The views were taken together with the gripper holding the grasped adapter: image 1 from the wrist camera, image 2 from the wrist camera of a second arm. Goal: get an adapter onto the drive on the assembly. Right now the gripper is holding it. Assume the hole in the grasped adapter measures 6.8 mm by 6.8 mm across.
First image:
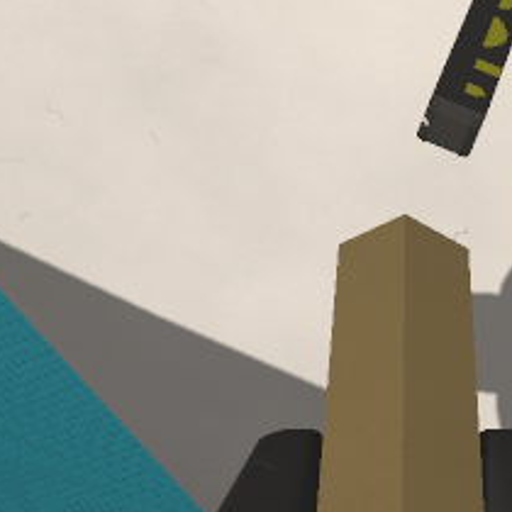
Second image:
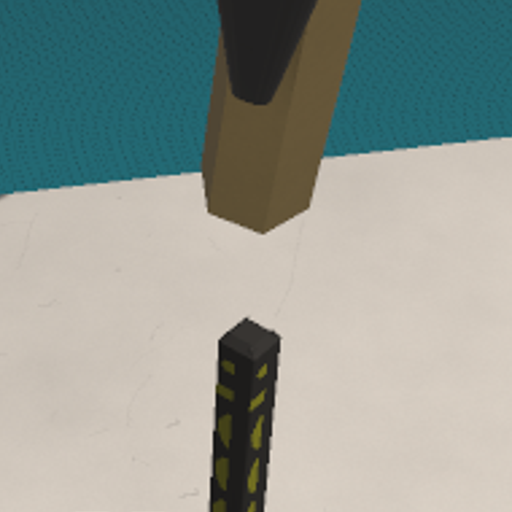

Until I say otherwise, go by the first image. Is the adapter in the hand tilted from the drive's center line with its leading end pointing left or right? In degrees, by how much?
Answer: 10° left
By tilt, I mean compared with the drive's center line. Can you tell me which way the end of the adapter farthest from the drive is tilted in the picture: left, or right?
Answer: Right
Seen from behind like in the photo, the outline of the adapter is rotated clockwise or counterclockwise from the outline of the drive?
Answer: counterclockwise
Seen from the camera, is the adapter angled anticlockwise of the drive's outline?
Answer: Yes
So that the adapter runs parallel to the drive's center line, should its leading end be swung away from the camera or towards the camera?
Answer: Towards
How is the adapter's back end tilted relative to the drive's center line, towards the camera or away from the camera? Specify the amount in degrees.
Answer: 12° towards
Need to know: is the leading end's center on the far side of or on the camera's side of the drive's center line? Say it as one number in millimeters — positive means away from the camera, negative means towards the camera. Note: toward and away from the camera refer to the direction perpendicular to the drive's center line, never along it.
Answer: 0.3
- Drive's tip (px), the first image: (448, 132)
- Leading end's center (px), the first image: (402, 277)
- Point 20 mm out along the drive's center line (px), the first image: (403, 242)
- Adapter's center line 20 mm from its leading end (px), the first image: (401, 395)
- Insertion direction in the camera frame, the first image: [0.24, -0.63, 0.74]
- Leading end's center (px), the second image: (254, 188)
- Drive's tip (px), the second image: (250, 332)
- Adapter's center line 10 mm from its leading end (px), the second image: (264, 136)
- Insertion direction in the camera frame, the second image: [0.00, 0.72, 0.69]
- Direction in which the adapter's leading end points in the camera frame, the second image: [-0.05, 0.50, 0.86]
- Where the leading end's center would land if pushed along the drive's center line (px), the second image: (243, 335)
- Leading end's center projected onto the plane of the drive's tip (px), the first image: (456, 138)
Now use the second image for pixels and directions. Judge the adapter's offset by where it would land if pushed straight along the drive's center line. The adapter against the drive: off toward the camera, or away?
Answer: toward the camera
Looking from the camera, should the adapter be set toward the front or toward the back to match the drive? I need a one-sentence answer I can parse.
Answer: It should be set toward the back.
